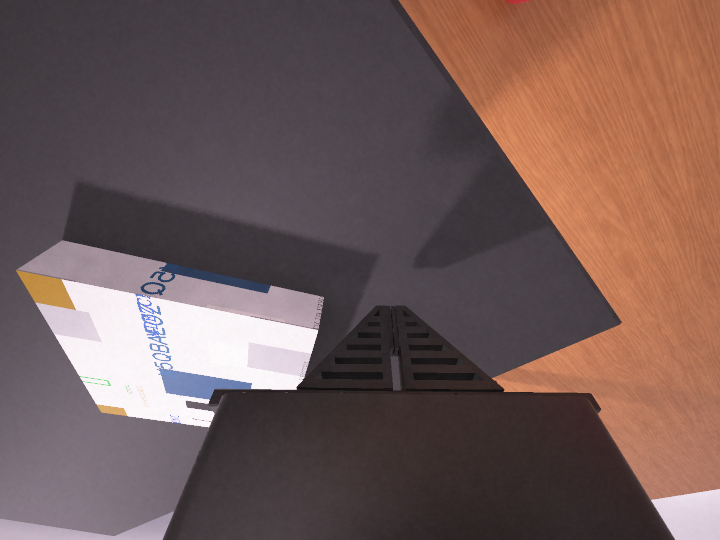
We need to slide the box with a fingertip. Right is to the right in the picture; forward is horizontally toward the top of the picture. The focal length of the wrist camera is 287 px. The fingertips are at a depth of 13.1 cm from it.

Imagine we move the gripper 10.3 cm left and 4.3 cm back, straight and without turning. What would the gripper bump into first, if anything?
The box

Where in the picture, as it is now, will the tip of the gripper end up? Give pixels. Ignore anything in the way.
[200, 360]

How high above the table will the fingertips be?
1.3 cm
